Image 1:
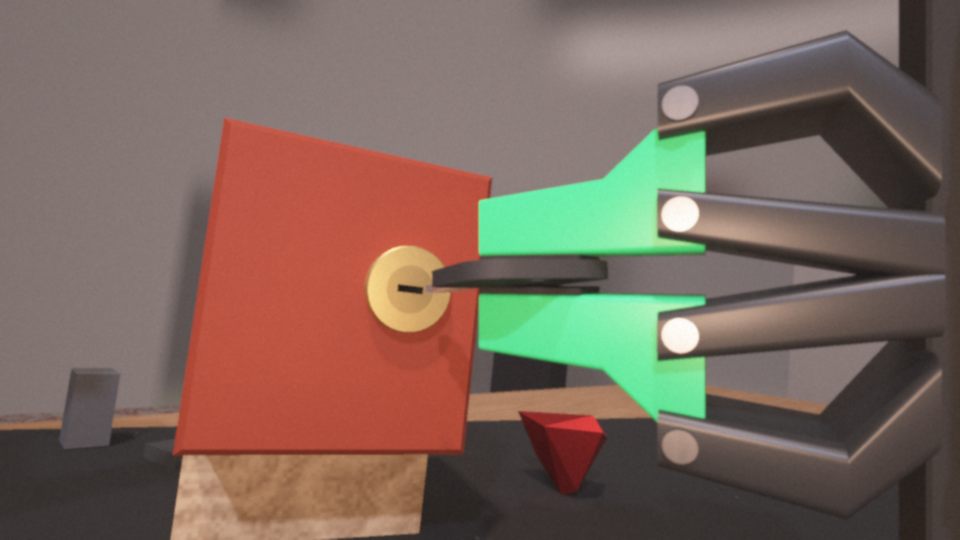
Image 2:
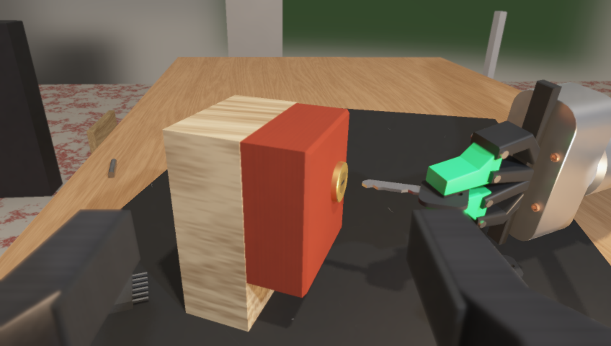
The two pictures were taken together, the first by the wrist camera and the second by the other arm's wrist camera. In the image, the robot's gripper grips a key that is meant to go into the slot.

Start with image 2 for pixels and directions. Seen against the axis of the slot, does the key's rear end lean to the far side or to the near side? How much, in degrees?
1° to the near side
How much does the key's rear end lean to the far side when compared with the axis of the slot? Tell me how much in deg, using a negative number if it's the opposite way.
-1
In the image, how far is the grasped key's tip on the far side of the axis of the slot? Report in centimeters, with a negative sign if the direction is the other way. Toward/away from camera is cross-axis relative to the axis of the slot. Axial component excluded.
0.3
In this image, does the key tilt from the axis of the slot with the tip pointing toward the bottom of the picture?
yes
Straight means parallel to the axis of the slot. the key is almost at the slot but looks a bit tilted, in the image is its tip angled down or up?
its tip is angled down.
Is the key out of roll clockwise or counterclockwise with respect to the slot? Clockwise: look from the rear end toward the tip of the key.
counterclockwise
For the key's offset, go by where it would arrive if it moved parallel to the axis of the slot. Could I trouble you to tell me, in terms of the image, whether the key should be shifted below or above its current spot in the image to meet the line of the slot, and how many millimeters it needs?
Below, 1 mm
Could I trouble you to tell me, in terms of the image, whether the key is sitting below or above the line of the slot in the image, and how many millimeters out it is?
Above, 1 mm
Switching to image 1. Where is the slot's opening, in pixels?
(410, 289)
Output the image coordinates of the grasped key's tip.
(433, 289)
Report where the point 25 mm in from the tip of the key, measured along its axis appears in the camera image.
(472, 282)
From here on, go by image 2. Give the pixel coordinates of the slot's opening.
(342, 182)
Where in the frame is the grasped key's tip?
(362, 183)
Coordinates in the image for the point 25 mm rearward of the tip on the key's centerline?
(406, 189)
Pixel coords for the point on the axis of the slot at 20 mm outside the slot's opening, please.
(377, 188)
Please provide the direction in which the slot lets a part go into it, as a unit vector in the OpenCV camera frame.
[-0.94, -0.16, 0.30]
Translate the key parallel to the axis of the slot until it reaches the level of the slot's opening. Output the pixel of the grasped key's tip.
(344, 180)
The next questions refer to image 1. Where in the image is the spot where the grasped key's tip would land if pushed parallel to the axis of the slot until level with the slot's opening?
(421, 290)
